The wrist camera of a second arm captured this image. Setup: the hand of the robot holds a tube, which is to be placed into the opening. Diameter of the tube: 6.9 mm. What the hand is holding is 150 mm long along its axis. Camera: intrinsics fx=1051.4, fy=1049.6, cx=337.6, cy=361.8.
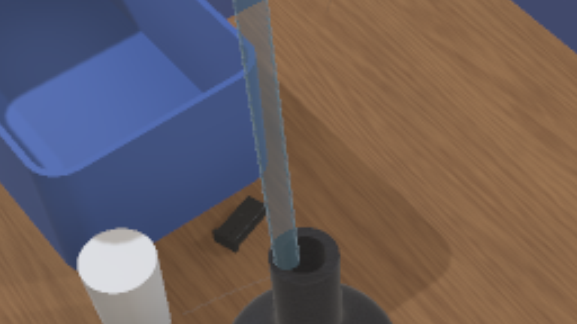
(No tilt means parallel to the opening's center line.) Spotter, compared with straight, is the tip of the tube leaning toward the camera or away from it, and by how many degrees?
Toward the camera, 2°
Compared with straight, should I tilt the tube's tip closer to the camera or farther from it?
Farther from the camera.
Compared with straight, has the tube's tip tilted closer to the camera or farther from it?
Closer to the camera.
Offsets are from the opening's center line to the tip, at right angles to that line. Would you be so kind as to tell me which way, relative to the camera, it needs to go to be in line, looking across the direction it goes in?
Away from the camera
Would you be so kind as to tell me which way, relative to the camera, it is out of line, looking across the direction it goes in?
Toward the camera
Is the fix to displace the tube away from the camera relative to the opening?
Yes
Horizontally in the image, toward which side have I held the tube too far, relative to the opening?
The left.
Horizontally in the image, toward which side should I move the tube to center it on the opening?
The right.
